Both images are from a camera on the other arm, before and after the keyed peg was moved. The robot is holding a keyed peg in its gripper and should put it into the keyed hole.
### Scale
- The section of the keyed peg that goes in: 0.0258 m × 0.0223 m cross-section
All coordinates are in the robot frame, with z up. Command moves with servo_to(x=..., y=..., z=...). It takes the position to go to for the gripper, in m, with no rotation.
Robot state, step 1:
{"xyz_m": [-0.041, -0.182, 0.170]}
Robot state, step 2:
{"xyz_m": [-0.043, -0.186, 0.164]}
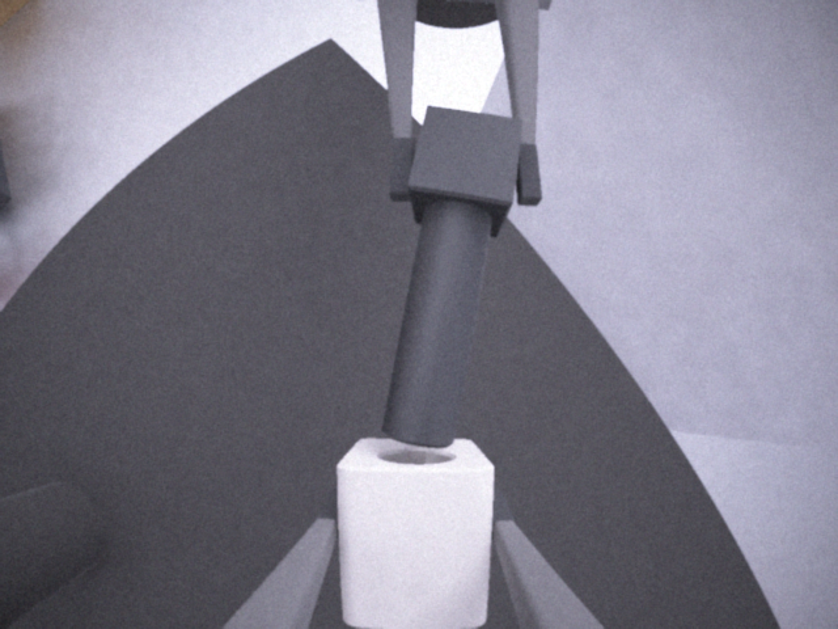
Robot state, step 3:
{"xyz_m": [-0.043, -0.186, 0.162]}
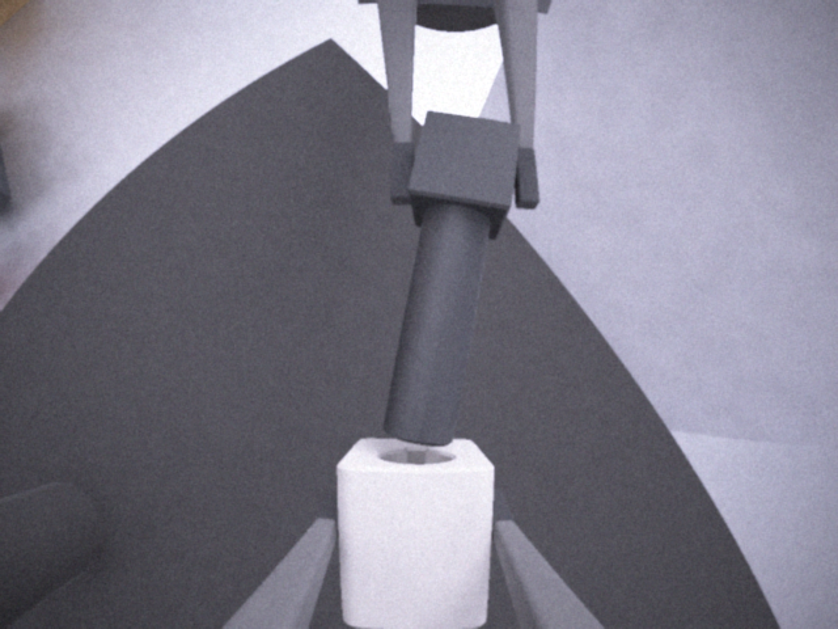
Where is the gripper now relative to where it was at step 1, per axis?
[-0.002, -0.004, -0.008]
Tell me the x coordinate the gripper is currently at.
-0.043 m
